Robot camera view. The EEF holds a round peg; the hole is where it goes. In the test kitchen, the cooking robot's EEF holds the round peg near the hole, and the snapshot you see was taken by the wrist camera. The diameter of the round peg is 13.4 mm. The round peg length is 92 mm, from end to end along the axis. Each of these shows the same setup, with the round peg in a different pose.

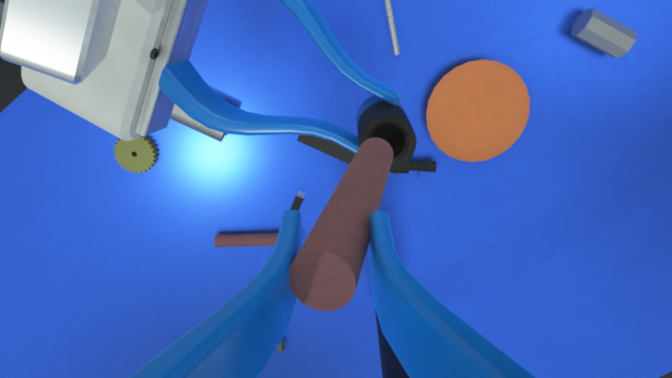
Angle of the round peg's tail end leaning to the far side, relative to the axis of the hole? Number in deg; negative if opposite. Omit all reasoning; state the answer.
-7

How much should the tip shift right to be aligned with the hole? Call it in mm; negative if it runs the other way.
5.5
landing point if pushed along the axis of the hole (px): (373, 144)

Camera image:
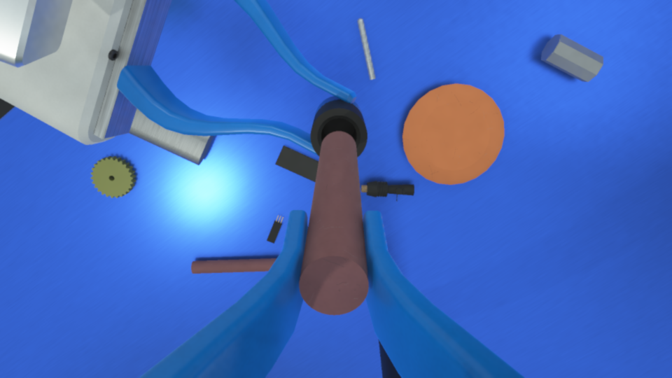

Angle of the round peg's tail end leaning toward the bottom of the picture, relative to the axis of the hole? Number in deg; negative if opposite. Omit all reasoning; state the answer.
3

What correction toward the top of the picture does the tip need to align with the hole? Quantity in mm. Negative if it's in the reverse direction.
1.7

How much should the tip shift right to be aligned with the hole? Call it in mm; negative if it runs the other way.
0.1
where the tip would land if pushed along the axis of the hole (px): (338, 141)

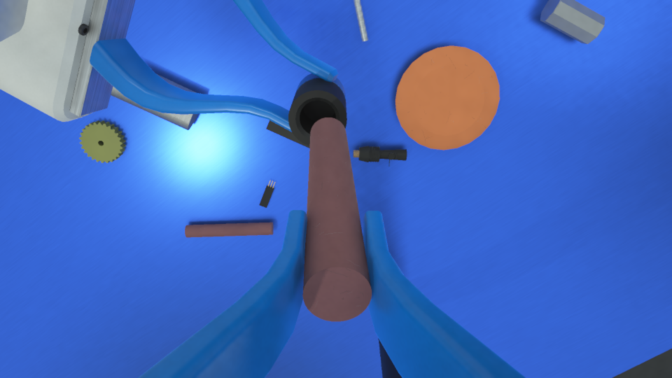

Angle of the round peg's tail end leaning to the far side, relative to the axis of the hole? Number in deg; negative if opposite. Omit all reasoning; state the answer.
1

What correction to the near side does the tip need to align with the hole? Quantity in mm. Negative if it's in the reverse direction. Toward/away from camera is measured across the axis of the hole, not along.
2.3

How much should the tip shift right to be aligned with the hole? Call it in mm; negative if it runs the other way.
-4.6
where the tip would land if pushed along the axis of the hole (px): (328, 126)
